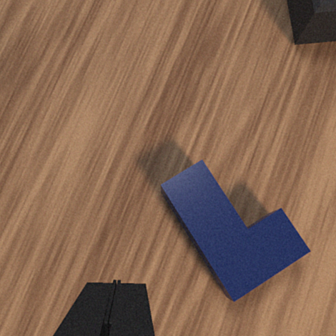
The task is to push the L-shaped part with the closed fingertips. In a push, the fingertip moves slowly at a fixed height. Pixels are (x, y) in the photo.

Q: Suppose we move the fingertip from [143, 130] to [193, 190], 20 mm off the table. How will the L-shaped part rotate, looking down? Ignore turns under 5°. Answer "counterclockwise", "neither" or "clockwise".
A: neither
